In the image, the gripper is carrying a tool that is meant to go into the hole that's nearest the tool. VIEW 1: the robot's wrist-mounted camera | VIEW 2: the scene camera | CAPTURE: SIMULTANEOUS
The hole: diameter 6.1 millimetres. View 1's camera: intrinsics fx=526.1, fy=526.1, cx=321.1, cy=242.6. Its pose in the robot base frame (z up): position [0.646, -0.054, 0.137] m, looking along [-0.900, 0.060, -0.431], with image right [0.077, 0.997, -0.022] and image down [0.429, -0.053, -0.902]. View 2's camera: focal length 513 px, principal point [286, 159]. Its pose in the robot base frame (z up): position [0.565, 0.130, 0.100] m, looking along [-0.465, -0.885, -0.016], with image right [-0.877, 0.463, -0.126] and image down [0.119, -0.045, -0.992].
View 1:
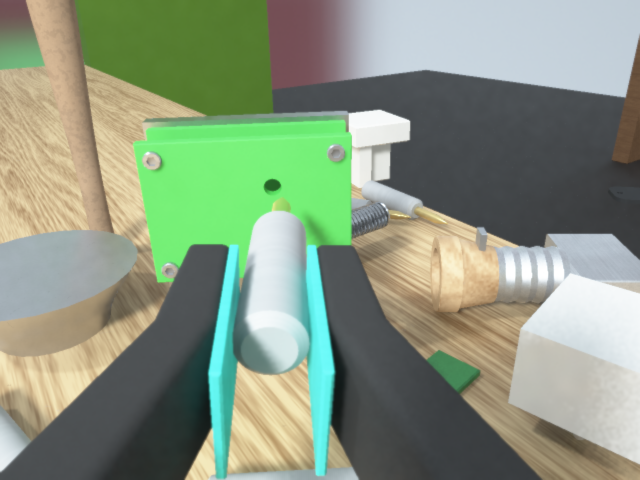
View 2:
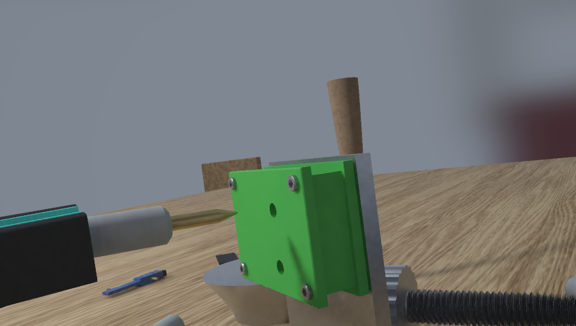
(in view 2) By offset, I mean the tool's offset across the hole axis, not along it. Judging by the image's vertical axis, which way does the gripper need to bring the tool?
Down
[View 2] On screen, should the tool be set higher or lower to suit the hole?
lower
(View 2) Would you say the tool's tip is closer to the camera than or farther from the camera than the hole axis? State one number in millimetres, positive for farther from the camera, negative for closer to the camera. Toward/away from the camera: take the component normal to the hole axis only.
-3.6
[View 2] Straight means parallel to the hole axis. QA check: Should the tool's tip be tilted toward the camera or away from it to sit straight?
The tip should be tilted 2° away from the camera.
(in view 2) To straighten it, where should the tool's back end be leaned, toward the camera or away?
It should be leaned toward the camera.
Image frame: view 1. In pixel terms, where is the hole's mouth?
[272, 187]
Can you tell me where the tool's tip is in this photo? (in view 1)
[282, 198]
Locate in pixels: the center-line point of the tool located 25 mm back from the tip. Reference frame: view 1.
[279, 230]
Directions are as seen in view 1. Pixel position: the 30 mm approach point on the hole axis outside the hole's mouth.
[271, 221]
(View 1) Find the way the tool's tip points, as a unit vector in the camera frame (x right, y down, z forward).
[-0.04, -0.42, 0.91]
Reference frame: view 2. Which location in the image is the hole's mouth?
[273, 210]
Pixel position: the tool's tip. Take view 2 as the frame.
[237, 212]
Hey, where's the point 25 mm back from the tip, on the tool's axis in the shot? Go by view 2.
[173, 223]
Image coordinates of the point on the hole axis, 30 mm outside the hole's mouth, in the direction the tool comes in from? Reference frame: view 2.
[202, 223]
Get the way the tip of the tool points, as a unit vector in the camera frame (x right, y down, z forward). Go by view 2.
[0.90, -0.11, 0.43]
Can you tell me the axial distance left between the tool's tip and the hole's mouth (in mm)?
16.8
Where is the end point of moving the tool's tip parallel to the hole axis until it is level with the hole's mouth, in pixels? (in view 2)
[275, 205]
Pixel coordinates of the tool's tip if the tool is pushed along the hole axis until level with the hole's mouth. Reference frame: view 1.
[281, 180]
